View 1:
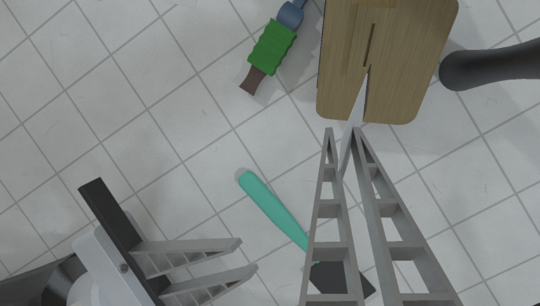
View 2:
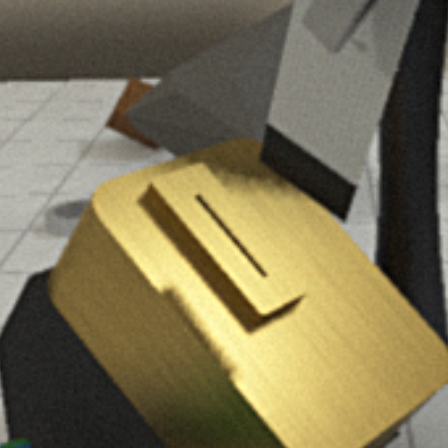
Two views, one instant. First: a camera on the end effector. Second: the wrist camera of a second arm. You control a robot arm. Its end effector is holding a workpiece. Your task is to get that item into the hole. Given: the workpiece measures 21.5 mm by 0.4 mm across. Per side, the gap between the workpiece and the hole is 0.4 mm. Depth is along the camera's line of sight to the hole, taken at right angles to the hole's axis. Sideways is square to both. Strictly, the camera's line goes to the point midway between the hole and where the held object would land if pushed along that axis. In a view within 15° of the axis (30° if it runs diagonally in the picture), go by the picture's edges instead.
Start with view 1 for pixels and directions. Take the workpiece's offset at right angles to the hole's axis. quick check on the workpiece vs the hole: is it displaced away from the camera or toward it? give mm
away from the camera, 6.6 mm
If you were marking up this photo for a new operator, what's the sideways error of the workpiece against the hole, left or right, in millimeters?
Left, 1.4 mm
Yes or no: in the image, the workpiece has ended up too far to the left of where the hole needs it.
Yes
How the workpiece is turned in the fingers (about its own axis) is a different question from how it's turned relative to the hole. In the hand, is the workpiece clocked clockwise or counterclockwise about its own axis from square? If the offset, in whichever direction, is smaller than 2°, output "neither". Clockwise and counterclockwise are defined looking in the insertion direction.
Counterclockwise
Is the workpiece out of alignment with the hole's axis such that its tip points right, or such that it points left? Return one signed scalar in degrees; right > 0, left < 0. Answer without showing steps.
10
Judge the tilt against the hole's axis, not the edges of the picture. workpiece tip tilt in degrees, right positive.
10
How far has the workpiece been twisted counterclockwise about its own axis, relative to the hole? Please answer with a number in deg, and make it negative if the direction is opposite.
6
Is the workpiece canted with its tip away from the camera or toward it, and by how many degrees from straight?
Tip away from the camera, 14°
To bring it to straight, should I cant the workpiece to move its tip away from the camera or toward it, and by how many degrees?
Tip toward the camera, 14°
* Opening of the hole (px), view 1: (368, 46)
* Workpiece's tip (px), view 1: (368, 87)
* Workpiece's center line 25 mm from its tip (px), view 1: (358, 116)
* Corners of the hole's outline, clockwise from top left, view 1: (372, 23), (375, 23), (365, 67), (362, 67)
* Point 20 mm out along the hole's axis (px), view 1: (370, 72)
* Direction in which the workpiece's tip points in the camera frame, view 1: [0.37, -0.57, 0.74]
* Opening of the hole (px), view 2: (231, 235)
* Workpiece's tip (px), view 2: (301, 191)
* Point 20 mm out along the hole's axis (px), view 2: (275, 171)
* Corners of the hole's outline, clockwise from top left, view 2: (195, 196), (199, 195), (267, 274), (263, 276)
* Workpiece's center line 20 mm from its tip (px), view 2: (323, 113)
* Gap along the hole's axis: 21.4 mm
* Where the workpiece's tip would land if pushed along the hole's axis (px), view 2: (252, 259)
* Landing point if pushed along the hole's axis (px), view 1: (366, 59)
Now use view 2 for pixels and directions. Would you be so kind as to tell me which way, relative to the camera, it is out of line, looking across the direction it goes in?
Toward the camera
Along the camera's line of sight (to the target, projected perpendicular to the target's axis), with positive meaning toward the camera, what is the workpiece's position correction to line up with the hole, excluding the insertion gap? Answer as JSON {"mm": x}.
{"mm": -2.2}
